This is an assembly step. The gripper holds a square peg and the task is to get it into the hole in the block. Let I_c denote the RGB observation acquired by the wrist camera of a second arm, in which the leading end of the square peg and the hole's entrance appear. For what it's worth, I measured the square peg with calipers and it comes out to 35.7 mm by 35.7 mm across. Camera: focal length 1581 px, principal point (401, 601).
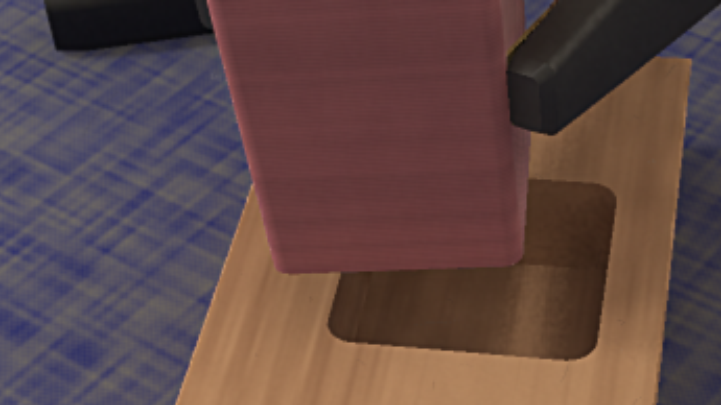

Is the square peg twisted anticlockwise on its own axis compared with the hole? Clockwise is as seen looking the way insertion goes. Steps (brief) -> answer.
Across its leading end, its midline runs from (297, 197) to (520, 188)
Matched to the hole, that would run from (299, 192) to (519, 194)
So it's rolled about 4° anticlockwise
Answer: yes

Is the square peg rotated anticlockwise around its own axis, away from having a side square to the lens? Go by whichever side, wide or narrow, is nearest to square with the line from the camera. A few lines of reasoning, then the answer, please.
Across its leading end, its midline runs from (297, 197) to (520, 188)
Square to the camera, that would run from (296, 211) to (519, 174)
So it's rolled about 11° clockwise
Answer: no

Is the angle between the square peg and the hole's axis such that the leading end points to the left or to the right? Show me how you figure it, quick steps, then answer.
Leading end at (407, 193)
30 mm back along its center line: (379, 14)
If it were straight, that would be at (397, 11)
The difference has a component of 18.0 px to the left
At about 7.52 px/mm, that's 18.0 / 7.52 = 2.4 mm
Its top leans asin(2.4 / 30) = 5° that way, so its leading end points to the right
Answer: right

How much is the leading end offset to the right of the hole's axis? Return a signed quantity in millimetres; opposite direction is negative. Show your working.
Leading end at (407, 193), hole at (476, 259)
Gap along the axis ≈ 10.2 mm
Pushed straight in, it lands at (410, 246)
Its miss has a component of 64.9 px to the left
Scale that way ≈ 6.57 px/mm
Offset = 64.9 / 6.57 = 9.9 mm
Answer: -9.9

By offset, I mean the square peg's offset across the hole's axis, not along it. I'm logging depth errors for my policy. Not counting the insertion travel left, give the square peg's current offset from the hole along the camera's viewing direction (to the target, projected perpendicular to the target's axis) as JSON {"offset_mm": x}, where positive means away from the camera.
{"offset_mm": 3.6}

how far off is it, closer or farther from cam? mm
farther, 3.6 mm

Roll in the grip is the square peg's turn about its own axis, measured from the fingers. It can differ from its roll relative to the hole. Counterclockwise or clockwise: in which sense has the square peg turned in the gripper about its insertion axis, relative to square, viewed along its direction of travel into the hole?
Counterclockwise

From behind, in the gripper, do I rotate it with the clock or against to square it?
with
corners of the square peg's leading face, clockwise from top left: (311, 127), (525, 116), (514, 266), (282, 274)
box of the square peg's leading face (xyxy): [282, 116, 525, 274]
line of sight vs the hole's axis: 49 degrees
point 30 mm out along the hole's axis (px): (473, 90)
